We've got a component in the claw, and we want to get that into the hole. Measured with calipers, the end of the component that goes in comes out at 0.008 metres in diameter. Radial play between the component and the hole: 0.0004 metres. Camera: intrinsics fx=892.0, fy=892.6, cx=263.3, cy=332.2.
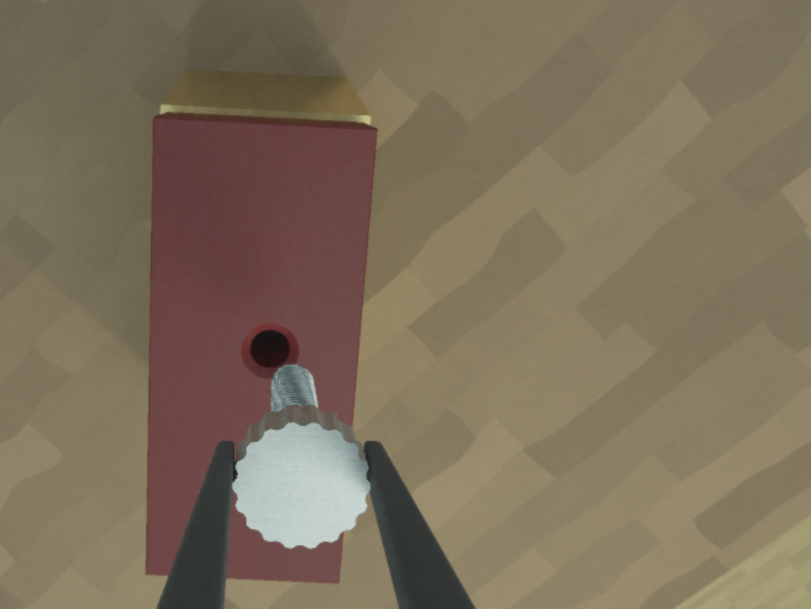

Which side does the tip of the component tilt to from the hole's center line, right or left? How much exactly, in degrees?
0 degrees

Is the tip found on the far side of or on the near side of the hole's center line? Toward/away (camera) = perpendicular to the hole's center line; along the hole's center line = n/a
near side

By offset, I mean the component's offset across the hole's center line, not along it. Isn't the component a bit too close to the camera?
Yes

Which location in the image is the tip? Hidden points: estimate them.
(292, 383)

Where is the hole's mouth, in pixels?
(270, 351)

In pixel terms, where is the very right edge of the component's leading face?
(312, 382)

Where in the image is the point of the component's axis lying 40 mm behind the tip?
(300, 476)

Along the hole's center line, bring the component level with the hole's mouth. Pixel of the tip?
(288, 339)

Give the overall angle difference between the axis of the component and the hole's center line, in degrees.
0 degrees
